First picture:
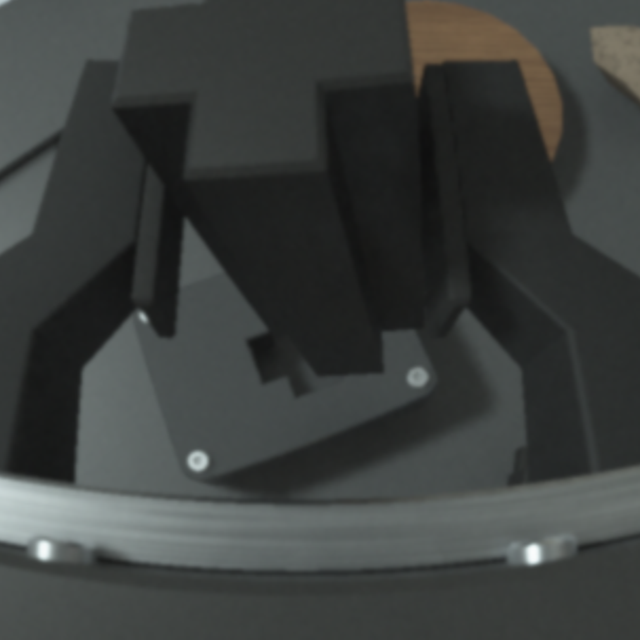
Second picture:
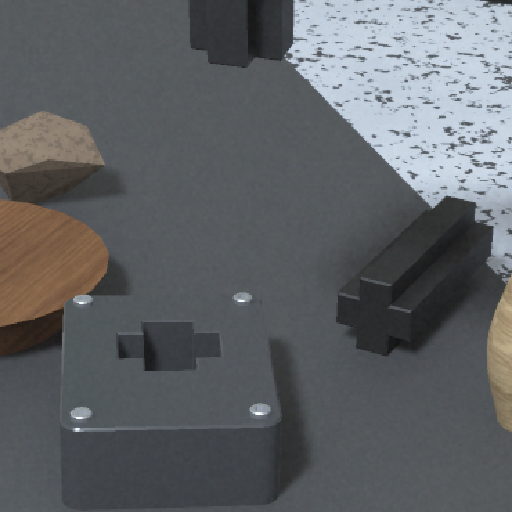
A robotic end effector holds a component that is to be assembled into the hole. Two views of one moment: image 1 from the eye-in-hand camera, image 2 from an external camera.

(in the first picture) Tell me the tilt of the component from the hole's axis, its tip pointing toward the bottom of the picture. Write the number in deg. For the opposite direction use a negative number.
0
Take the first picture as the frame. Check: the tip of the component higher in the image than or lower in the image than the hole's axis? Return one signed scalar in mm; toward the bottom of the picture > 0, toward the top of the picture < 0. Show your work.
Tip at (349, 304), hole at (301, 344)
Gap along the axis ≈ 81.5 mm
Pushed straight in, it lands at (353, 392)
Its miss has a component of 50.2 px toward the bottom of the picture
Scale that way ≈ 3.51 px/mm
Offset = 50.2 / 3.51 = 14.3 mm
So: +14.3
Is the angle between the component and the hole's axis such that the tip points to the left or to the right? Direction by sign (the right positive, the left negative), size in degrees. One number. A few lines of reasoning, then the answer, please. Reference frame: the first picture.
Tip at (349, 304)
50 mm back along its center line: (298, 158)
If it were straight, that would be at (341, 158)
The difference has a component of 43.2 px to the left
At about 9.84 px/mm, that's 43.2 / 9.84 = 4.4 mm
Its upper end leans asin(4.4 / 50) = 5° that way, so its tip points to the right
So: +5
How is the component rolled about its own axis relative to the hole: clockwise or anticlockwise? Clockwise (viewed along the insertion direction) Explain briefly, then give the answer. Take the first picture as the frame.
Across its tip, its midline runs from (279, 308) to (419, 299)
Matched to the hole, that would run from (283, 332) to (413, 276)
So it's rolled about 21° clockwise
So: clockwise
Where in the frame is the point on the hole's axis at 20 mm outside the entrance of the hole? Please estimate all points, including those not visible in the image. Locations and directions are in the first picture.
(295, 324)
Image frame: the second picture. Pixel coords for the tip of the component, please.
(242, 47)
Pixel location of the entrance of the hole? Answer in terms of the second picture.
(169, 344)
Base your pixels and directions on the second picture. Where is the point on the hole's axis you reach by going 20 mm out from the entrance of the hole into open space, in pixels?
(169, 278)
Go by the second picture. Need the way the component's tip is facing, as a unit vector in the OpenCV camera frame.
[-0.03, 0.84, 0.55]
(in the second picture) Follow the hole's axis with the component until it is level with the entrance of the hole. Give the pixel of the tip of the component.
(235, 330)
